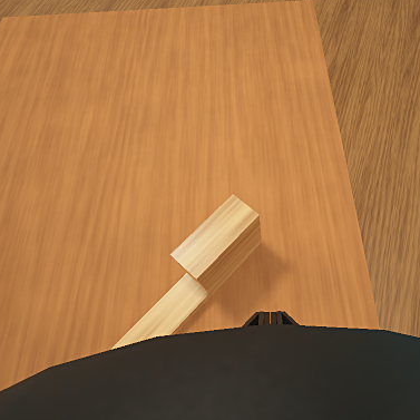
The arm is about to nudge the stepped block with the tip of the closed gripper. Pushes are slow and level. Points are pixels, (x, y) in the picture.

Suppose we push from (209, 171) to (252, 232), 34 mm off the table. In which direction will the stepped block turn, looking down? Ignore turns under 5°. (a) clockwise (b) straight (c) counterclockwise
a
